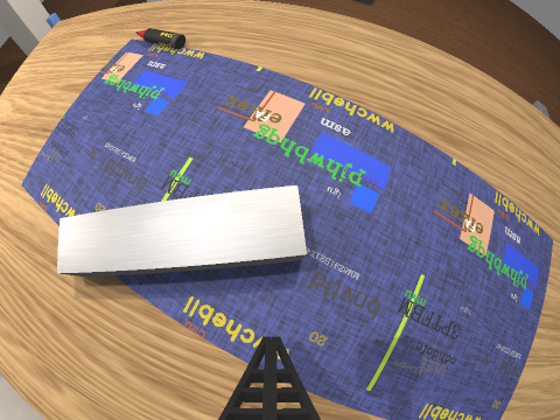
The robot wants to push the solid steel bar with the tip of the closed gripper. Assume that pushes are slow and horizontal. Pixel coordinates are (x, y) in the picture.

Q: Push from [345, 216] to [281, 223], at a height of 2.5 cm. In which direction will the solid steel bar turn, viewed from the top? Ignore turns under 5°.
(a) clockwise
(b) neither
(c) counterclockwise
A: b
